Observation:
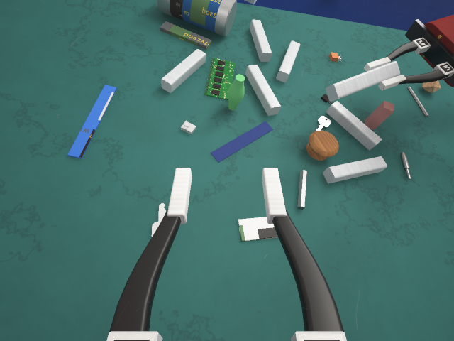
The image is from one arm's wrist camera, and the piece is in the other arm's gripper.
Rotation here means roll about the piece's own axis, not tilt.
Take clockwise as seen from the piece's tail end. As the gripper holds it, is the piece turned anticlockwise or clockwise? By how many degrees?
Anticlockwise, 28 degrees
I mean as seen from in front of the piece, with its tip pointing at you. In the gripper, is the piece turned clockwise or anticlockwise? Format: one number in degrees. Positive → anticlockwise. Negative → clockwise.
-28
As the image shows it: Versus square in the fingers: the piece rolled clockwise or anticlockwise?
Clockwise
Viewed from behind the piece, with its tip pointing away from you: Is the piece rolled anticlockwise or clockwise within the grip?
Anticlockwise
